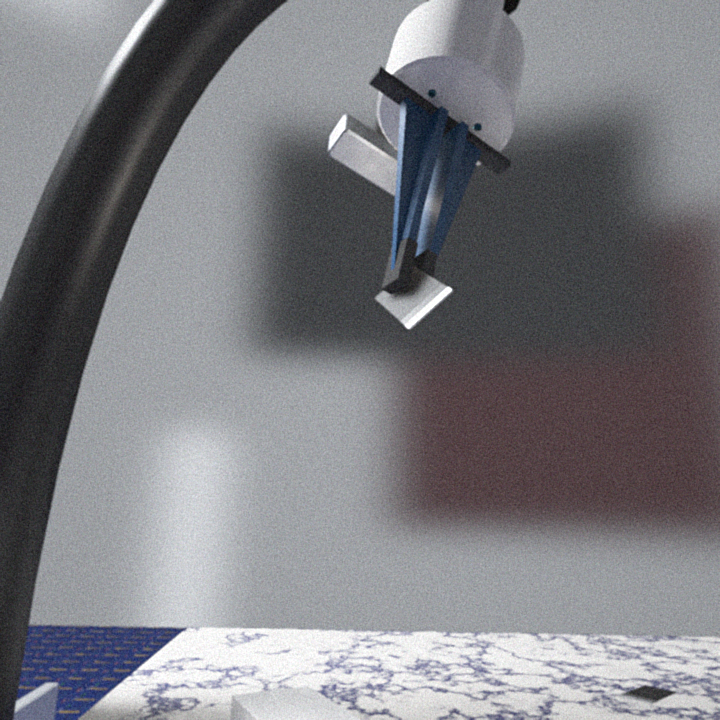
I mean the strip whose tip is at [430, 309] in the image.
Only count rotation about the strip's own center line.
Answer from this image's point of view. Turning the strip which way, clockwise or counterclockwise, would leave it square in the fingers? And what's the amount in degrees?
counterclockwise, 19.9 degrees
